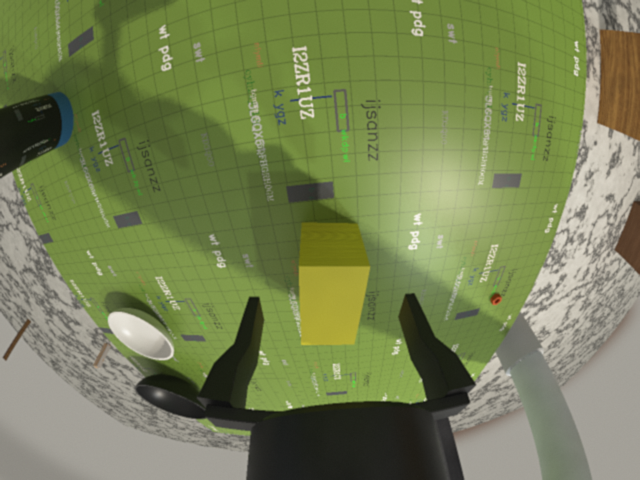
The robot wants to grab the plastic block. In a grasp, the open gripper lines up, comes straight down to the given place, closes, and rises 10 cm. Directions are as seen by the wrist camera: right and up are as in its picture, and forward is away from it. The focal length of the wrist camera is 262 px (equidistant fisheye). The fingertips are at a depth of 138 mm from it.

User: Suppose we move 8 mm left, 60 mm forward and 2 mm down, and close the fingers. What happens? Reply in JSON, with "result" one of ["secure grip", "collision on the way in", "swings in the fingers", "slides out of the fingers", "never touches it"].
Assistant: {"result": "secure grip"}

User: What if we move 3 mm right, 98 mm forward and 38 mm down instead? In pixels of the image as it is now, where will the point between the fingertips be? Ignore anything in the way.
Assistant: (331, 320)

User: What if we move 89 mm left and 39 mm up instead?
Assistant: (179, 236)

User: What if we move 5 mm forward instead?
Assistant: (332, 306)

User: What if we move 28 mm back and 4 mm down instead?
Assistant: (335, 334)

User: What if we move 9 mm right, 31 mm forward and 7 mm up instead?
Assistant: (344, 286)

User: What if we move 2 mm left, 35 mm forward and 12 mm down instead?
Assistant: (326, 313)

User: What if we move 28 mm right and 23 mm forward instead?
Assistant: (374, 298)

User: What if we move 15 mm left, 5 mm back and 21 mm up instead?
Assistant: (305, 272)
